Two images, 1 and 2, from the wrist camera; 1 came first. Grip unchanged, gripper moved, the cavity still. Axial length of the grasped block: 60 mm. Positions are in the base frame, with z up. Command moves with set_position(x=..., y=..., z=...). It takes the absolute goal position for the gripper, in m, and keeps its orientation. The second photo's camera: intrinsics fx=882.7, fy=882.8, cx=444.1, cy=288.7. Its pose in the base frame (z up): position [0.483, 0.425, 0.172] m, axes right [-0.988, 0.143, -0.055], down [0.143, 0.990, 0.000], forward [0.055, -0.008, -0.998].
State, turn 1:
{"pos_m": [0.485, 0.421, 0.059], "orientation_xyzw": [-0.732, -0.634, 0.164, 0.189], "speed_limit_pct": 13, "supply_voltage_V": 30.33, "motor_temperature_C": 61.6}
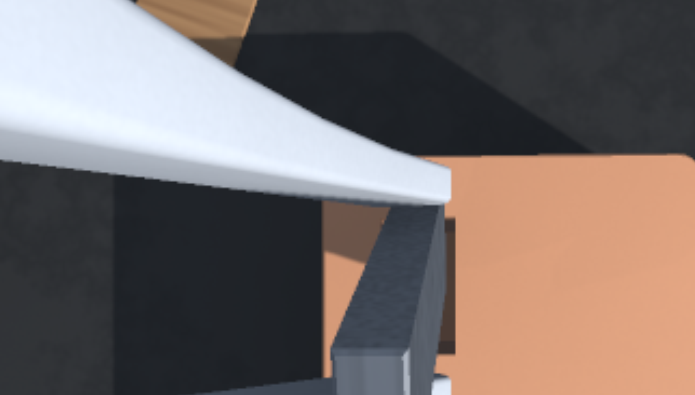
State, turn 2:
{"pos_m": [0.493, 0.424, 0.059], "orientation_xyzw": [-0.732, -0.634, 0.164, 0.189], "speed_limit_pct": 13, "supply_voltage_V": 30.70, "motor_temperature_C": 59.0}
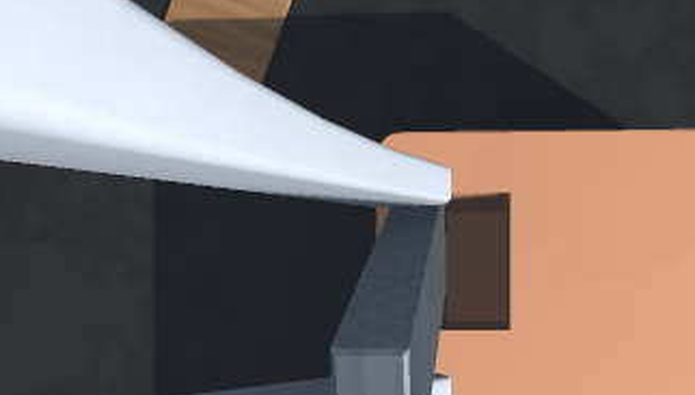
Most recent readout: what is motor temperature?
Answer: 59.0 C
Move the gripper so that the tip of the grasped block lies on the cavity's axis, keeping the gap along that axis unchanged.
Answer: set_position(x=0.487, y=0.429, z=0.059)
